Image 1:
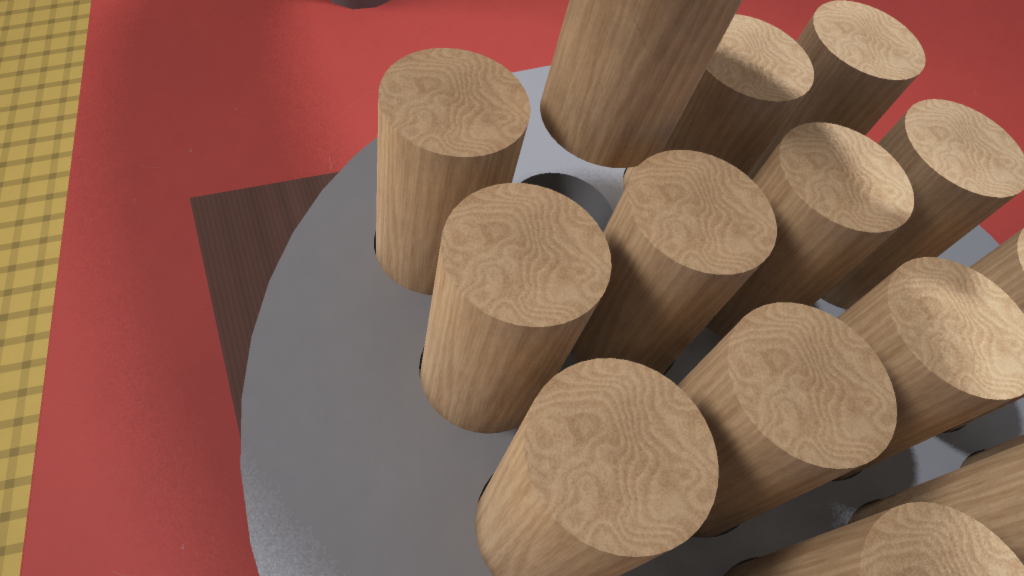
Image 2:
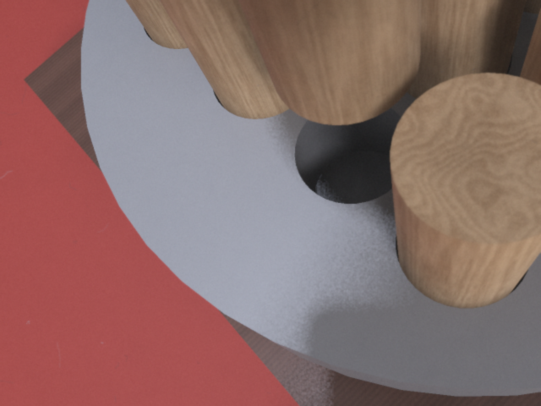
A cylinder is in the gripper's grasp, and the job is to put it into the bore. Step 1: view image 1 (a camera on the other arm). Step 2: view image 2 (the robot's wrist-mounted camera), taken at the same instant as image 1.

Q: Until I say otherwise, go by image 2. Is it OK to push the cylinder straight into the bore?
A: No. Move the cylinder 0.0022 m left. Then guide it straight in.
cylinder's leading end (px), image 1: (604, 117)
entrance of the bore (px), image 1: (562, 215)
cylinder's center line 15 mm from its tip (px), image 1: (626, 64)
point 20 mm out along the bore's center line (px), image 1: (581, 166)
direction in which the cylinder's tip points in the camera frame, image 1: [-0.18, 0.52, 0.83]
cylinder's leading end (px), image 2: (343, 59)
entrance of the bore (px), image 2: (352, 149)
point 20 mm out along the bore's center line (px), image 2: (343, 111)
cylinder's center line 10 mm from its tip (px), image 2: (337, 27)
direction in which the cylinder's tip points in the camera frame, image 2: [0.23, 0.35, 0.91]
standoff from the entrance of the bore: 0.0391 m
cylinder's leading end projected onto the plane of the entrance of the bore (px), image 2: (360, 145)
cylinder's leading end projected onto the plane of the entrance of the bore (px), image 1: (562, 222)
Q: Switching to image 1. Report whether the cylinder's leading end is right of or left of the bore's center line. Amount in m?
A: 0.0007 m right
